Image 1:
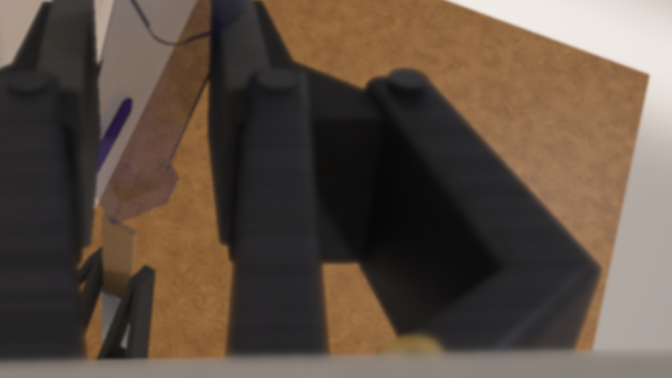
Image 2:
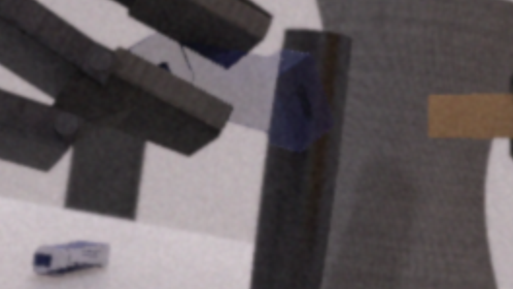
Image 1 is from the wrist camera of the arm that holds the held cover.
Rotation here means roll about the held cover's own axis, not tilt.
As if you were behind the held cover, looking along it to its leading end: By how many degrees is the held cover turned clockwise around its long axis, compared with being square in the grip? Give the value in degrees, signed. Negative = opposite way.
-27
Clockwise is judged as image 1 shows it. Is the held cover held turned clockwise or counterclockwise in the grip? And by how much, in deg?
counterclockwise, 27°
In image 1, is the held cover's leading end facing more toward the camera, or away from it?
away
